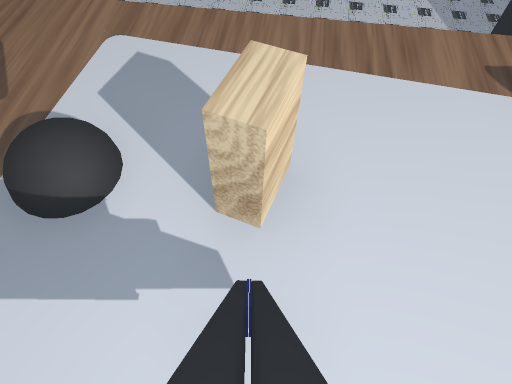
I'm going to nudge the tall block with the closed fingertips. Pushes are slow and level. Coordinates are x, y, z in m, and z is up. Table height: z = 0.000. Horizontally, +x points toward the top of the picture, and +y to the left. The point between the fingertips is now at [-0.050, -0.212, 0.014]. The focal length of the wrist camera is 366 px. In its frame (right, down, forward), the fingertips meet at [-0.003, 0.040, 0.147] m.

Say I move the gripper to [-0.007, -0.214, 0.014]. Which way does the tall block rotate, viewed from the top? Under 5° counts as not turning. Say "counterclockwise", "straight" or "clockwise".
straight

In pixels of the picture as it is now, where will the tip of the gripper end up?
[254, 202]

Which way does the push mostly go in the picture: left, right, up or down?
up

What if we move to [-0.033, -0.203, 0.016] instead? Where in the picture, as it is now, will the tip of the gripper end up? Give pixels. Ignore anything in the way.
[228, 250]
